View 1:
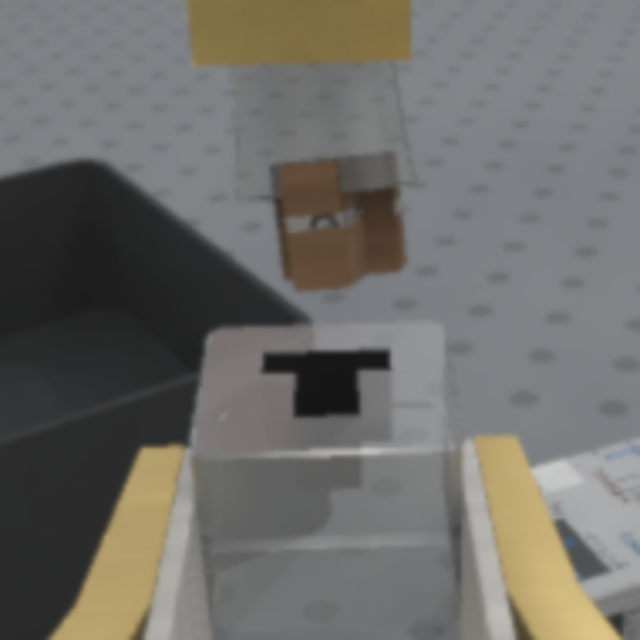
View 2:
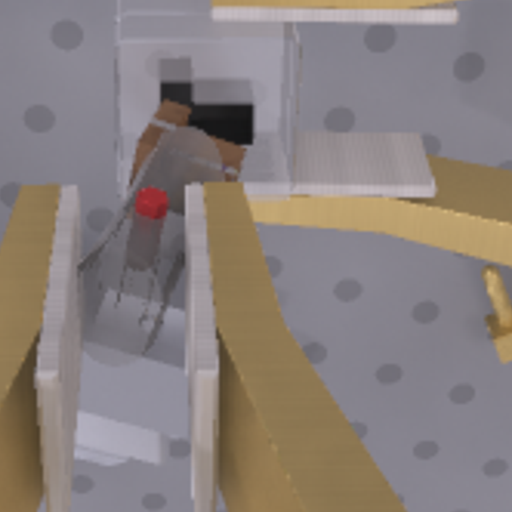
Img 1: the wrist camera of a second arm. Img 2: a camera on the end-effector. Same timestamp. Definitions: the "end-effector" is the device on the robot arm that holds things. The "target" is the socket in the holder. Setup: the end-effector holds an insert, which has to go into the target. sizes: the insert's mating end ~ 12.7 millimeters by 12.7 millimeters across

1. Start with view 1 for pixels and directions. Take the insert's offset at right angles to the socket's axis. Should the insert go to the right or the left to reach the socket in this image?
The left
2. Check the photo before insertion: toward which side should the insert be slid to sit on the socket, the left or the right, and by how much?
The left, 1.5 mm
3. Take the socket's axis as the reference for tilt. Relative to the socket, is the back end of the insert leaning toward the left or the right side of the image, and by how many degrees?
Toward the left side, 4 degrees
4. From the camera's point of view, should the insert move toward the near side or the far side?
Toward the near side.
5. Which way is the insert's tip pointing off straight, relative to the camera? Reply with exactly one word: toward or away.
toward
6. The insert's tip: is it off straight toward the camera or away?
Toward, by 18°.
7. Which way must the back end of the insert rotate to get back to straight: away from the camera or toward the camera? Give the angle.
Toward the camera, 18°
